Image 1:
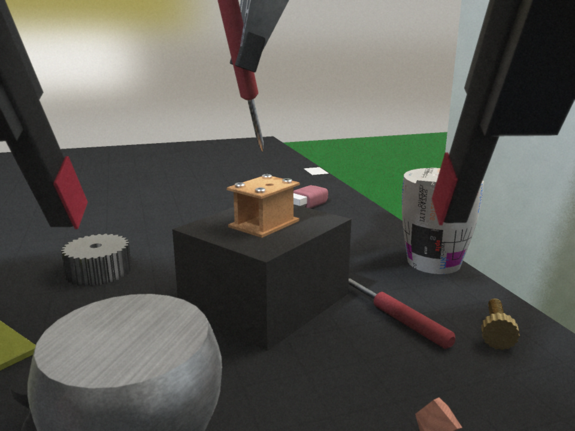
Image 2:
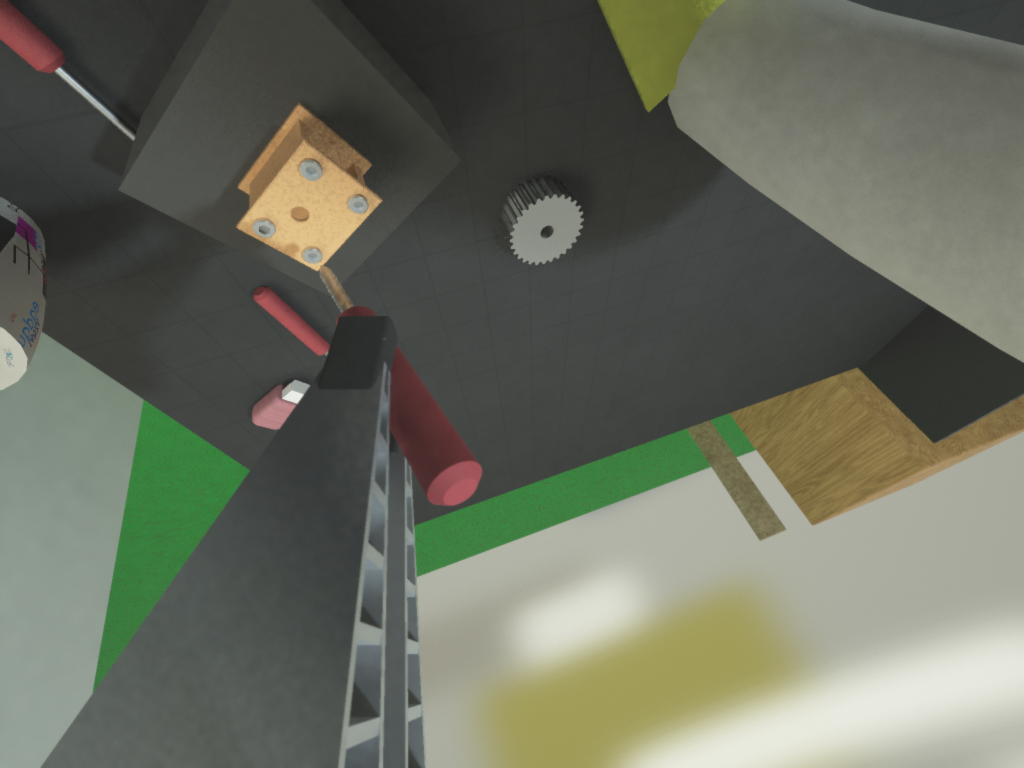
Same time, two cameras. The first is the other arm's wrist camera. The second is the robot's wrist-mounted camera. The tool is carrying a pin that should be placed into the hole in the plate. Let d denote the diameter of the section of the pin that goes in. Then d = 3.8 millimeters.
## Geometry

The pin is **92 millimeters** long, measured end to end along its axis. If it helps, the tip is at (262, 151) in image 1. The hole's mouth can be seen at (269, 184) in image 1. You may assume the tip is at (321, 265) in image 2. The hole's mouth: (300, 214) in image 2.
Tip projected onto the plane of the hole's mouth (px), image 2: (316, 228)
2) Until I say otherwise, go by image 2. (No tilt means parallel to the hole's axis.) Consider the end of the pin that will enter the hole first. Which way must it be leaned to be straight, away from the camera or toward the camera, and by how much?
Toward the camera, 13°
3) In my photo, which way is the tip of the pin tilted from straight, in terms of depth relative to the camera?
Away from the camera
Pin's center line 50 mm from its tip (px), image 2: (376, 355)
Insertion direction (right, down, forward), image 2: [-0.33, -0.78, 0.54]
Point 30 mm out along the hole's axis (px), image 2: (306, 276)
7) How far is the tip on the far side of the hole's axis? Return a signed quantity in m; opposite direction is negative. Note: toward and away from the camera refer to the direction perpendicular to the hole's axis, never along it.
0.0046
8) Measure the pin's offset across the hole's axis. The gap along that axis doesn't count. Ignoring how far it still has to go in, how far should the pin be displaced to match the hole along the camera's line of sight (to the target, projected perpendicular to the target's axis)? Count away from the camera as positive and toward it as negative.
-4.6 mm
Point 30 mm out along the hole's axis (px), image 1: (268, 135)
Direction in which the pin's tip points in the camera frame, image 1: [0.18, 0.83, 0.53]
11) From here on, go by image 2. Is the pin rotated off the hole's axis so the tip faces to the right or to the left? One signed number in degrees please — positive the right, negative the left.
-10
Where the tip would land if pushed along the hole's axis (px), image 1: (262, 182)
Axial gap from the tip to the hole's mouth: 0.0194 m
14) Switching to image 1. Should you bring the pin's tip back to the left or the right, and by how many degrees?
The left, 11°
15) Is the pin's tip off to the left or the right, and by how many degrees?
The right, 11°
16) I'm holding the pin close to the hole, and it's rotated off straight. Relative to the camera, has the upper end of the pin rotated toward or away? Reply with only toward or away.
toward
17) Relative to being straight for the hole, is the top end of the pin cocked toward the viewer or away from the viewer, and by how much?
Toward the viewer, 13°
